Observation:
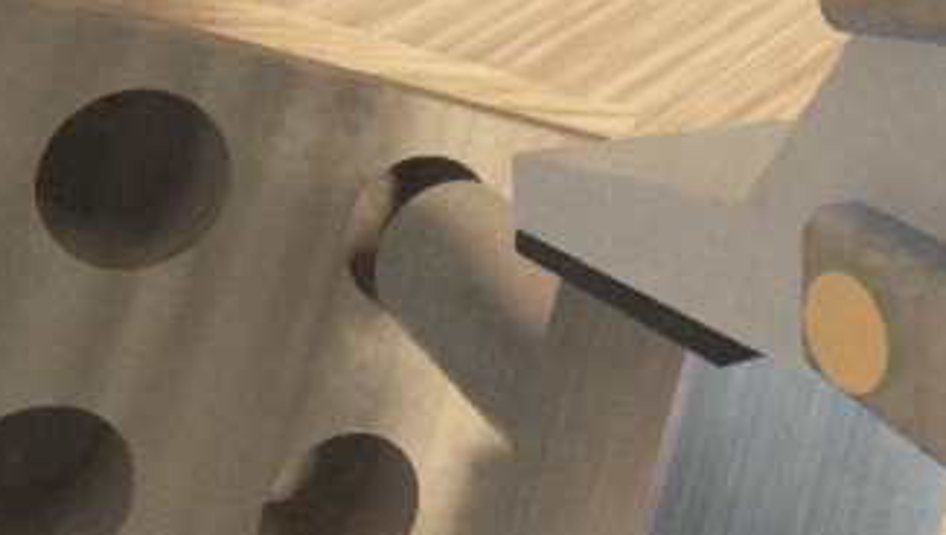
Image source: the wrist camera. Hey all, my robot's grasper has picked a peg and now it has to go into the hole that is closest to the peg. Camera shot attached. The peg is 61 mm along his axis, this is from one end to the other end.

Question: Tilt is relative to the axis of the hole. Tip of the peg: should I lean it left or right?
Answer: Left.

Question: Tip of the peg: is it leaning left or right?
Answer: Right.

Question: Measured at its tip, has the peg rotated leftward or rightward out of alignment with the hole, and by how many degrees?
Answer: Rightward, 3°

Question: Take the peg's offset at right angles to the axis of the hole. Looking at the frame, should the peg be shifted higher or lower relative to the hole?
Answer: Higher
